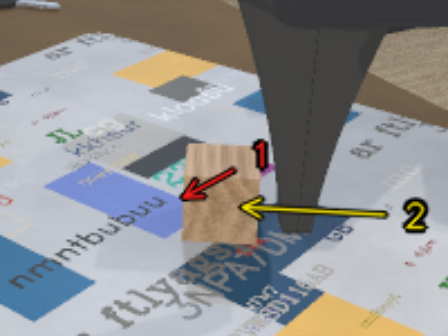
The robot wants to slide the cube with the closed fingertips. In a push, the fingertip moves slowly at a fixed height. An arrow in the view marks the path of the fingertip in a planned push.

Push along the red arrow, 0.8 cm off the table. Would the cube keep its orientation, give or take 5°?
No.
